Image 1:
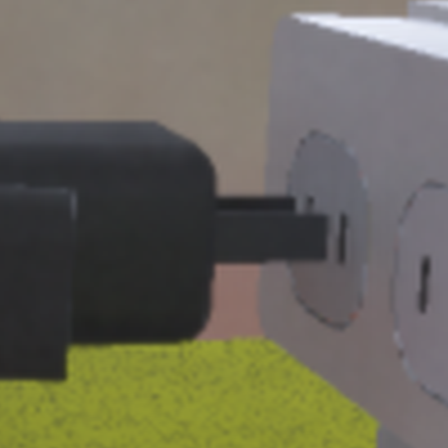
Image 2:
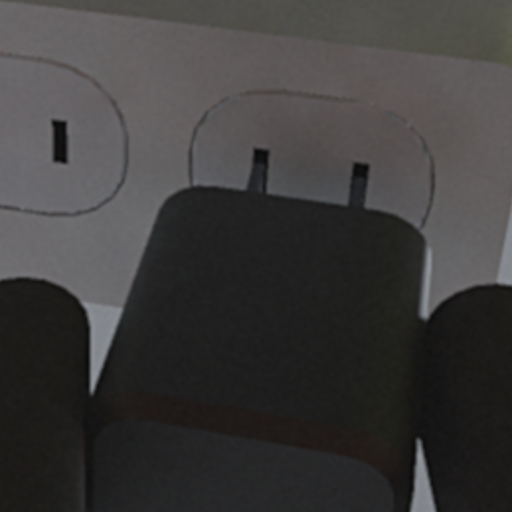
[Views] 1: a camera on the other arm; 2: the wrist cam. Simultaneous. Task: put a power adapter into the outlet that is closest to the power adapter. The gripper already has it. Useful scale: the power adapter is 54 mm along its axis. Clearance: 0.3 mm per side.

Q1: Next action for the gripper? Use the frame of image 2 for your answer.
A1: It's lined up and straight, so guide it straight in.
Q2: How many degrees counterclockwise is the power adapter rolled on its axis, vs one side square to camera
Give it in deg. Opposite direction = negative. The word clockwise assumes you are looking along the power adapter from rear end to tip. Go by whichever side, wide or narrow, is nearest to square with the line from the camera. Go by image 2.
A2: 5.1
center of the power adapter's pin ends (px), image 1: (310, 228)
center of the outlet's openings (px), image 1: (324, 229)
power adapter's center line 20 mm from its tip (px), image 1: (167, 229)
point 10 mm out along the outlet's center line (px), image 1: (255, 230)
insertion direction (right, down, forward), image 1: [0.93, -0.02, 0.37]
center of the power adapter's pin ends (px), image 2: (307, 189)
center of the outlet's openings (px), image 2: (309, 177)
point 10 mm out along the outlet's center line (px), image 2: (299, 224)
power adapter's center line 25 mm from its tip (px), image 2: (280, 319)
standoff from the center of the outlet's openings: 0.0021 m
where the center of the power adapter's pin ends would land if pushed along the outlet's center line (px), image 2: (309, 179)
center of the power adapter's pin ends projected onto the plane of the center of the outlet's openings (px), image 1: (324, 228)
